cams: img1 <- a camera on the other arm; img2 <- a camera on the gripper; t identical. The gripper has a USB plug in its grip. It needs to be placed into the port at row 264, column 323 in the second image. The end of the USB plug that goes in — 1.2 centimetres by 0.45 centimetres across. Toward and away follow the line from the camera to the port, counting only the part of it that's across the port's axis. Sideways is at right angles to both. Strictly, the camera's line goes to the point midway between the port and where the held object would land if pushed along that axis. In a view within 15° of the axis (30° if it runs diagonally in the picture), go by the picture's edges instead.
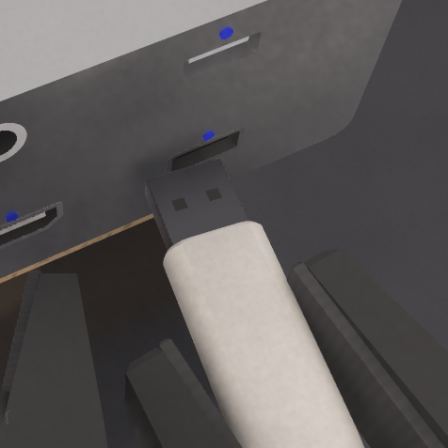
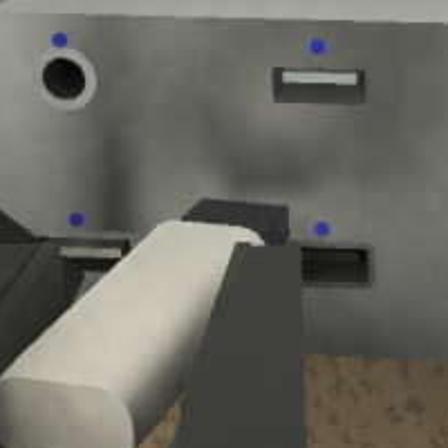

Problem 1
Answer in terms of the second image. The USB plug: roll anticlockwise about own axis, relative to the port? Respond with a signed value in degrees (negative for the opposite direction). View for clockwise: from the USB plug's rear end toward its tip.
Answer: 0
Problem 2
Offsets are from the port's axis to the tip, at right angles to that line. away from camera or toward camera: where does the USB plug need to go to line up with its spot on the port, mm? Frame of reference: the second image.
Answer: away from camera, 5.1 mm
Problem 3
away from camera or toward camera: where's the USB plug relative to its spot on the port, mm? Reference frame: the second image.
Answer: toward camera, 5.1 mm
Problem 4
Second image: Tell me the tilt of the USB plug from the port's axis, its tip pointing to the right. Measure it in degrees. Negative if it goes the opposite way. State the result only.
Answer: 7
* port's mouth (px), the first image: (205, 152)
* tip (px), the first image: (182, 175)
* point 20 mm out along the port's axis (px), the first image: (266, 250)
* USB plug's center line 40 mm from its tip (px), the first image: (290, 428)
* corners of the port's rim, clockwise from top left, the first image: (172, 158), (240, 130), (236, 146), (170, 174)
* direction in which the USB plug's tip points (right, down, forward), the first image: [-0.32, -0.82, 0.48]
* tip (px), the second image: (245, 217)
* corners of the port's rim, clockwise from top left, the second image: (277, 245), (368, 249), (369, 283), (278, 279)
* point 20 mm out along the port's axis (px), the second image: (296, 335)
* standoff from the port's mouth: 7.0 mm
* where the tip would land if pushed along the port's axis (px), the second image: (257, 197)
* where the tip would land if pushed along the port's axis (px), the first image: (160, 140)
